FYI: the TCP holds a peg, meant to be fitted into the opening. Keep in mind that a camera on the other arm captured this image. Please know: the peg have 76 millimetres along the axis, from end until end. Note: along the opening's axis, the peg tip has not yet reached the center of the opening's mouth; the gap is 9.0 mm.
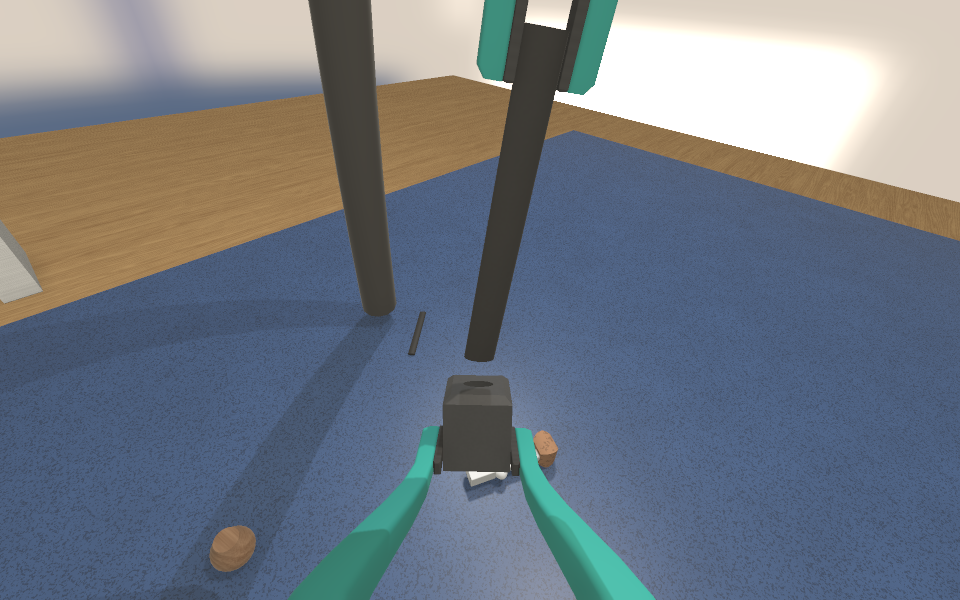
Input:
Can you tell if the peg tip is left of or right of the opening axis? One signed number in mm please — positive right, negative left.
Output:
0

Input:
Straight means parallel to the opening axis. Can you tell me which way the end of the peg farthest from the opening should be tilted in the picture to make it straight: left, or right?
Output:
Left

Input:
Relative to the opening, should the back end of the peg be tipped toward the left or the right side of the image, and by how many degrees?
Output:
Toward the left side, 7.9 degrees

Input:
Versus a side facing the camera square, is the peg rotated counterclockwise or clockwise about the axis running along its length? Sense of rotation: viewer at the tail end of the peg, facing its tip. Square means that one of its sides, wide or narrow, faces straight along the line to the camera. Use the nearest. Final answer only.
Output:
Counterclockwise

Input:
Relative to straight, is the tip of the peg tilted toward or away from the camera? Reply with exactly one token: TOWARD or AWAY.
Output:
AWAY

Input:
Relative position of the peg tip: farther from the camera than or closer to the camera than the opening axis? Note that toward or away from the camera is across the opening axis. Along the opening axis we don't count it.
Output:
Closer

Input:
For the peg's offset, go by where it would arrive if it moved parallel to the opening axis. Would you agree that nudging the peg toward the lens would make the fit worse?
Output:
Yes
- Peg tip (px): [479, 357]
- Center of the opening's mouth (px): [478, 383]
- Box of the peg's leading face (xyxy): [464, 352, 493, 362]
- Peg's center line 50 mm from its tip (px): [516, 175]
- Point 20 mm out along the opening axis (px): [479, 316]
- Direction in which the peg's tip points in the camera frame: [-0.15, 0.83, 0.54]
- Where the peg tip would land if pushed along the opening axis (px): [478, 387]
